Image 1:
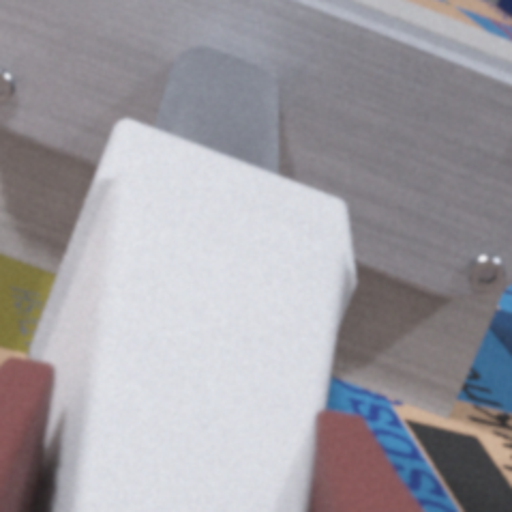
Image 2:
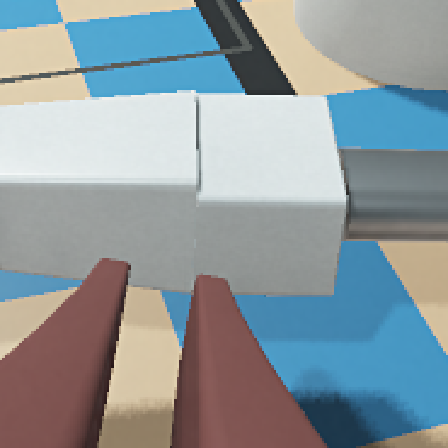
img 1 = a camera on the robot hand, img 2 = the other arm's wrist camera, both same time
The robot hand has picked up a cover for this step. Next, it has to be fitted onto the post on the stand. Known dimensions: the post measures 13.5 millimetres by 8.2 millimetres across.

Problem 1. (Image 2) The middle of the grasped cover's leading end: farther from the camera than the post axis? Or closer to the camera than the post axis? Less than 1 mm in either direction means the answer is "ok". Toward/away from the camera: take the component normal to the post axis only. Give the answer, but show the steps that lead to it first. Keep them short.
Image 2: leading end at [329, 193], post at [341, 193]
Image 1: leading end at [202, 242], post at [202, 237]
Let g be the gap along the axis, d the offset away from image 2's camera, and s the offset downward in image 2
s ≈ 0.0 mm
In image 2 it looks 1.5 mm out along the axis: 0.98 g + 0.18 d = 1.5
In image 1 it looks 0.0 mm across the axis (right is positive): -0.88 d + 0.47 s = 0.0
Solving: g = 1.5 mm, d = 0.0 mm
Answer: ok
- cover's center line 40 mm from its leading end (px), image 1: [174, 445]
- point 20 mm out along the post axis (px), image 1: [191, 321]
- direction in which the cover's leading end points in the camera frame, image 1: [0.00, -0.19, 0.98]
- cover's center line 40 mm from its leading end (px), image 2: [17, 186]
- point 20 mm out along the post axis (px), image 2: [186, 190]
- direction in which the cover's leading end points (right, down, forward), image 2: [1.00, 0.03, 0.06]
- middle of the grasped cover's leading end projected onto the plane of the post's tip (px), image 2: [341, 193]
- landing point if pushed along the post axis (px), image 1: [203, 236]
